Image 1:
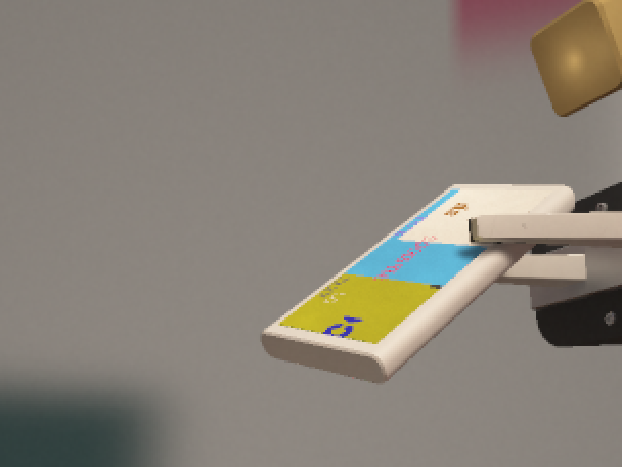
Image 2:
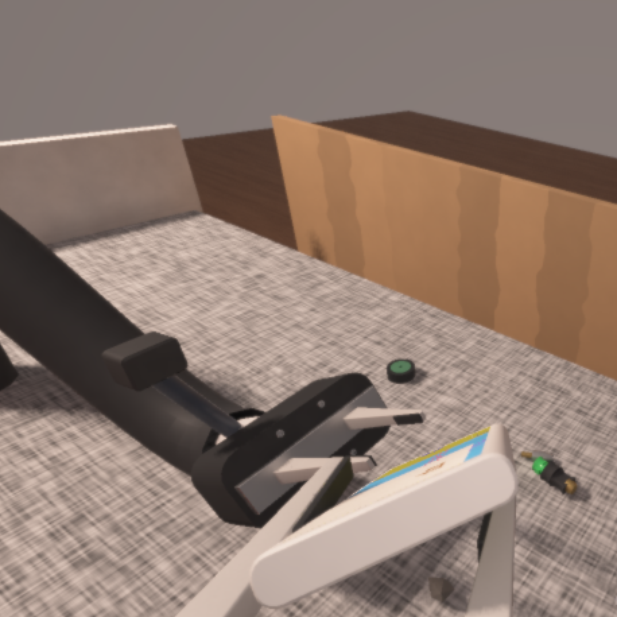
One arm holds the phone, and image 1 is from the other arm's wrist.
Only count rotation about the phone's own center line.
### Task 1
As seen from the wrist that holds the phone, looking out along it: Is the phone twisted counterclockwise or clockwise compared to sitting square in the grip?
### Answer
counterclockwise
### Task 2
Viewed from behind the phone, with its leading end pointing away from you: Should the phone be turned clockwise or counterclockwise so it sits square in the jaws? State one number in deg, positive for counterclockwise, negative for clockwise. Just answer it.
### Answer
-26
